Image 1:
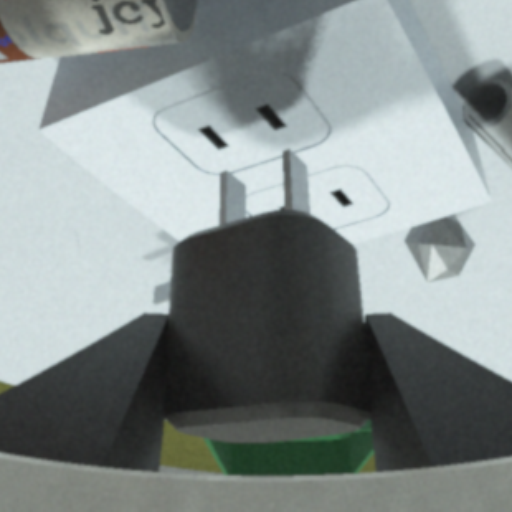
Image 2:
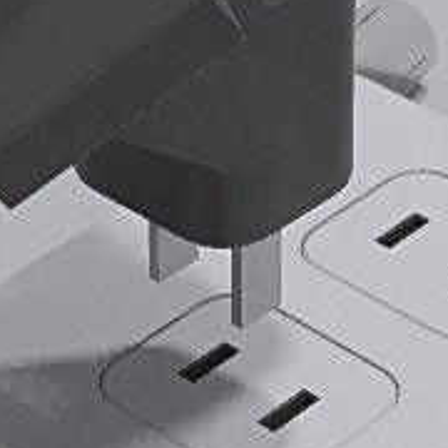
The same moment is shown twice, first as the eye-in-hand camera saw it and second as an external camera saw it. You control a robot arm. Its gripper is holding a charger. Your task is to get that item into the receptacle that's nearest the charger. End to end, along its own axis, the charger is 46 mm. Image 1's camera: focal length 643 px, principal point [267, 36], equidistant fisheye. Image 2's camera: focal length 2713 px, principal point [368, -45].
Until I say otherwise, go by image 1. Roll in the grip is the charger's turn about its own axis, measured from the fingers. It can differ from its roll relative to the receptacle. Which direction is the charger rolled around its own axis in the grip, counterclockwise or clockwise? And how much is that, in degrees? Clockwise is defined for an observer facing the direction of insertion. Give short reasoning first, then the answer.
Across its leading end, its midline runs from [229, 178] to [298, 155]
Square in the fingers, that would run from [223, 167] to [303, 166]
So it's rolled about 31° counterclockwise
Final answer: counterclockwise, 31 degrees
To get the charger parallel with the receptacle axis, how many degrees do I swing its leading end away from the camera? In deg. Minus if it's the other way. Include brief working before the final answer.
Leading end at [263, 167]
30 mm back along its center line: [267, 330]
If it were straight, that would be at [263, 326]
The difference has a component of 4.1 px away from the camera
At about 2.28 px/mm, that's 4.1 / 2.28 = 1.8 mm
Its rear end leans asin(1.8 / 30) = 3° that way, so its leading end points towards the camera
Final answer: 3
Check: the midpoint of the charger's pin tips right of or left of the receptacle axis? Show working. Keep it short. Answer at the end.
Leading end at [263, 167], receptacle at [242, 128]
Gap along the axis ≈ 10.6 mm
Pushed straight in, it lands at [263, 121]
Its miss has a component of 21.1 px right
Scale that way ≈ 5.3 px/mm
Offset = 21.1 / 5.3 = 4.0 mm
Final answer: right
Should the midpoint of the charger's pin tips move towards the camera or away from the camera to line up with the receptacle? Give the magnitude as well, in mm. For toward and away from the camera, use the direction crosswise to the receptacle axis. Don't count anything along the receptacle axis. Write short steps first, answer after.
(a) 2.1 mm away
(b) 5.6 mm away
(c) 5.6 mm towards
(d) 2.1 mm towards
Image 1: leading end at [263, 167], receptacle at [242, 128]
Image 2: leading end at [215, 293], receptacle at [248, 385]
Let g be the gap along the axis, d the offset away from image 1's camera, and s the offset to the right in image 1
s ≈ 4.0 mm
In image 1 it looks 6.9 mm out along the axis: 0.78 g + 0.63 d - 0.01 s = 6.9
In image 2 it looks -2.9 mm across the axis (right is positive): 0.98 d - 0.2 s = -2.9
Solving: g = 10.6 mm, d = -2.1 mm
Final answer: a
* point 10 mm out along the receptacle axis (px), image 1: [241, 171]
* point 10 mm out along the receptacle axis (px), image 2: [243, 315]
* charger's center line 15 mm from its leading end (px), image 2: [213, 181]
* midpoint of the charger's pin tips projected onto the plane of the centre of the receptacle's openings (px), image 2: [221, 368]
